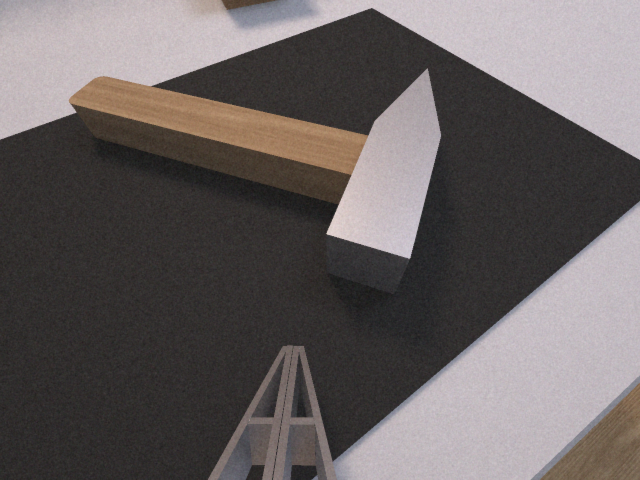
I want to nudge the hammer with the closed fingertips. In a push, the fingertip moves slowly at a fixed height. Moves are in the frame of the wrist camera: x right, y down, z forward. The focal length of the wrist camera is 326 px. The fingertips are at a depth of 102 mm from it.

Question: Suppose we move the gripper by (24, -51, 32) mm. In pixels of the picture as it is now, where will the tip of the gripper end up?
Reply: (358, 208)

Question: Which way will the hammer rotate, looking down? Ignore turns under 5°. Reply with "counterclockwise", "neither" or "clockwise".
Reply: neither
